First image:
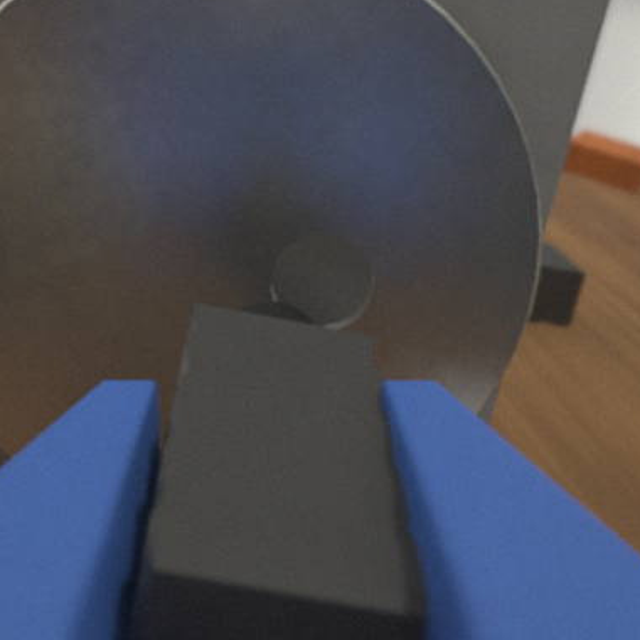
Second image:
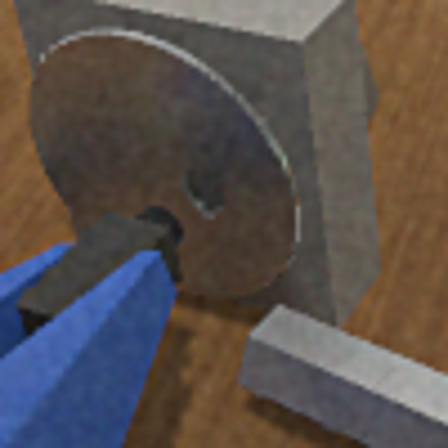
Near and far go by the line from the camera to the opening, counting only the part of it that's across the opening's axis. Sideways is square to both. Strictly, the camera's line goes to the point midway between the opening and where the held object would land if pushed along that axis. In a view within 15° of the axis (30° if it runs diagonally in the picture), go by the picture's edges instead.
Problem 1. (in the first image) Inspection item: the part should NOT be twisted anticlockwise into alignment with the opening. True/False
True

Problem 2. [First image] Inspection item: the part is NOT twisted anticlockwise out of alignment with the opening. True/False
False

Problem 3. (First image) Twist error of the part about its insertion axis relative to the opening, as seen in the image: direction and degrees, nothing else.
counterclockwise 1.5°

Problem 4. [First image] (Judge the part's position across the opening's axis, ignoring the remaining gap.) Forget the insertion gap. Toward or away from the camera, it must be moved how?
Toward the camera

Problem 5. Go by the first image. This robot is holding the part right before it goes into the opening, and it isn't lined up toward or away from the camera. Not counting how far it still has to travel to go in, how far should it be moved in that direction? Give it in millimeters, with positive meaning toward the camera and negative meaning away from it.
+2.4 mm

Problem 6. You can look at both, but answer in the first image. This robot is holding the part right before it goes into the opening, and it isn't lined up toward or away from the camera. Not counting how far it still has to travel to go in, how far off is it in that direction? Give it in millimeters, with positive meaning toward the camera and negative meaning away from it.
-2.4 mm

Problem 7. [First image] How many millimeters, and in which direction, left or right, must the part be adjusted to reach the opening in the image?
5.9 mm, right

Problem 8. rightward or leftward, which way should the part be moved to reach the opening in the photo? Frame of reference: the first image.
rightward
